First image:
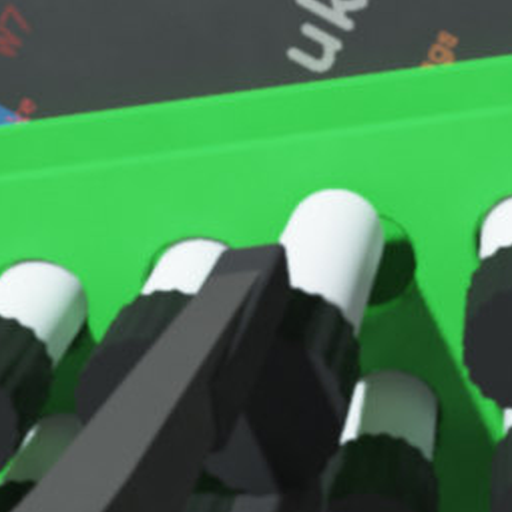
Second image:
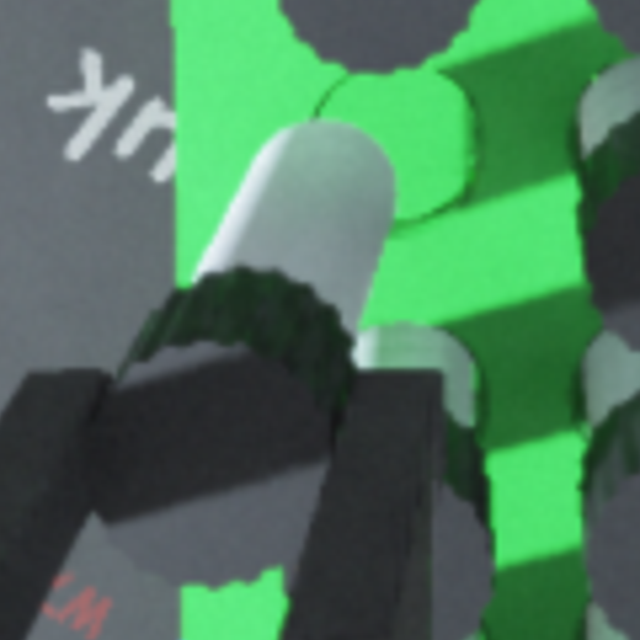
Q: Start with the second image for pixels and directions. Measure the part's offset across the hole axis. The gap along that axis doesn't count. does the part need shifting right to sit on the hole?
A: yes
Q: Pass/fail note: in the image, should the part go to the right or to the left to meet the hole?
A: To the right
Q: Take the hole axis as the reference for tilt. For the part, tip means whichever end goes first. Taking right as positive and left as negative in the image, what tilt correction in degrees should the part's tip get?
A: -5°
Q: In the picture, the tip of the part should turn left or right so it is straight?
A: left
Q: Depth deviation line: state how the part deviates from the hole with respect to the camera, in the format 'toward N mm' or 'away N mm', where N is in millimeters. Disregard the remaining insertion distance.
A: away 4.2 mm
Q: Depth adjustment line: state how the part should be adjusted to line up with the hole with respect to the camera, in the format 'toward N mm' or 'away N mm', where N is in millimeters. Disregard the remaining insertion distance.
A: toward 4.2 mm
